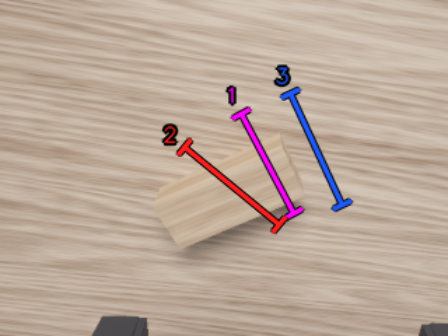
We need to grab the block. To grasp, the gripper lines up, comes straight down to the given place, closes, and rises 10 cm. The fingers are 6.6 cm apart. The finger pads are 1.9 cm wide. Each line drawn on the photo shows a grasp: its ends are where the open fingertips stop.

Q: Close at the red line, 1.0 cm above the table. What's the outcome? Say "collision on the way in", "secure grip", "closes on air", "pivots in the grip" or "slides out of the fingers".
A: secure grip
